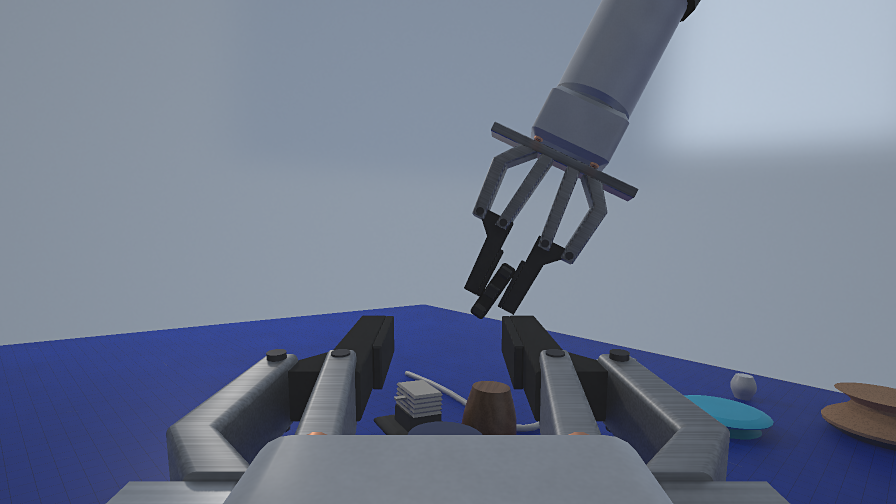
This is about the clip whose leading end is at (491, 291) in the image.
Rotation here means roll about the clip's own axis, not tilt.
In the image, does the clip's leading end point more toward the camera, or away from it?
Toward

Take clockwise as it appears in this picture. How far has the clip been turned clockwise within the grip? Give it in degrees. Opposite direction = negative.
7.4

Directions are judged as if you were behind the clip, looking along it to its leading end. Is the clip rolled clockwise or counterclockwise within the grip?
Counterclockwise
